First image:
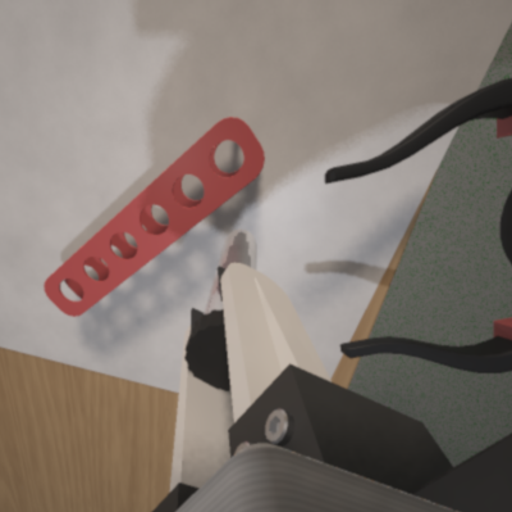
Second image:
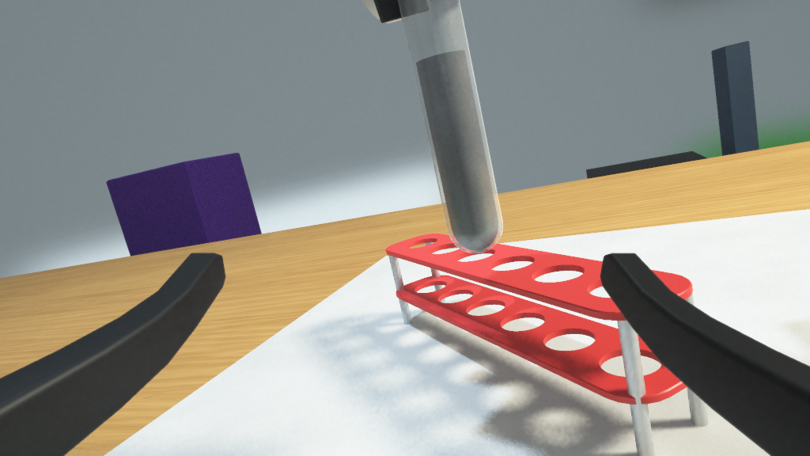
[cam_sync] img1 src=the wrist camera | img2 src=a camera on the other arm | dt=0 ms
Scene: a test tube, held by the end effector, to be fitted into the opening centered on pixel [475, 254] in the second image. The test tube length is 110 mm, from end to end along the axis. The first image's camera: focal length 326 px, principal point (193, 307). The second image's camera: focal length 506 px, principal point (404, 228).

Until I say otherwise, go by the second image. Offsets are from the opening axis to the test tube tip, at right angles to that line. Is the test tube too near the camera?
Yes
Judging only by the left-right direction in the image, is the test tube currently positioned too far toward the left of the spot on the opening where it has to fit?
No
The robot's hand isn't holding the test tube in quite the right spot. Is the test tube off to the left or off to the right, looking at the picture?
It's off to the right.
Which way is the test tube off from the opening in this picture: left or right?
right
